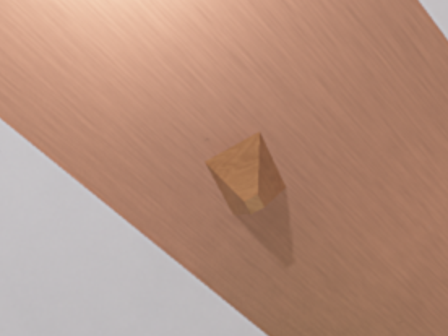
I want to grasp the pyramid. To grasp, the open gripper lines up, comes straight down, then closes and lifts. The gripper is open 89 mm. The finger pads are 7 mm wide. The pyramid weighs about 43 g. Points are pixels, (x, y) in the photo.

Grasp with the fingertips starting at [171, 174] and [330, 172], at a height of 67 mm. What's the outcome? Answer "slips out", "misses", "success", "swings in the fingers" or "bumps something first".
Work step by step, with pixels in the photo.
Way in: clear.
The fingers overlap it by 10 mm from their tips.
They meet a corner or a slope.
That's too steep for friction to hold.
Answer: slips out
